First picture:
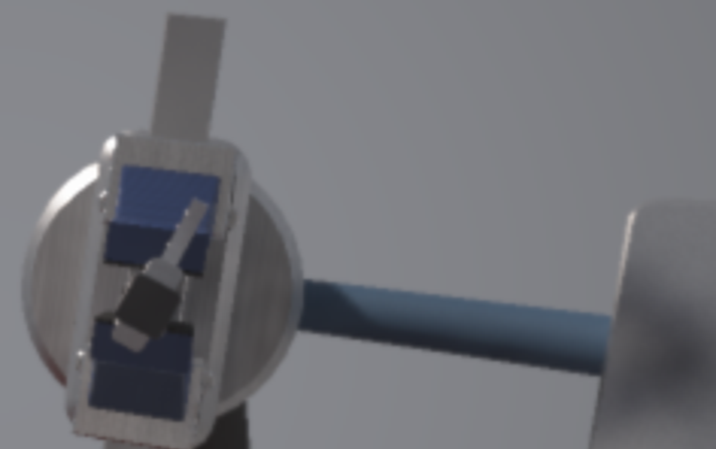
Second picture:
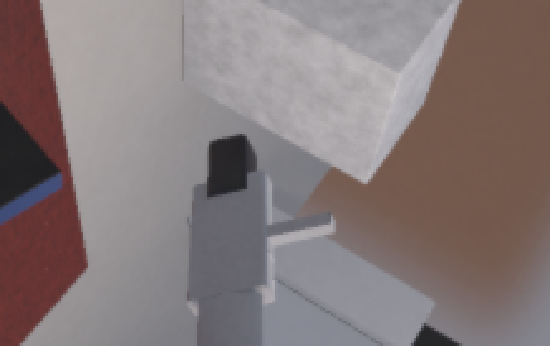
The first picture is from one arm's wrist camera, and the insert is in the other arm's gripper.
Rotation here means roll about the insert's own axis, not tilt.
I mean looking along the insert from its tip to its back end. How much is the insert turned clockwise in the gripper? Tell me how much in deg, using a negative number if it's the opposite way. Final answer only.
20
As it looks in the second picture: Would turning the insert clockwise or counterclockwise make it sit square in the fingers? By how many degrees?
Clockwise, 20°
